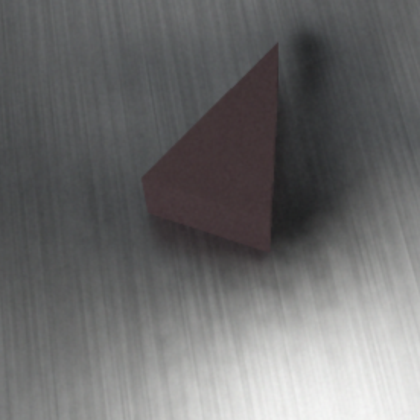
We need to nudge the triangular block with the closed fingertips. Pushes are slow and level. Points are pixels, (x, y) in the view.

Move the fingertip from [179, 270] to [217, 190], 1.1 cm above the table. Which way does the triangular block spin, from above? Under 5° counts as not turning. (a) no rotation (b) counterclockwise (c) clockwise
a
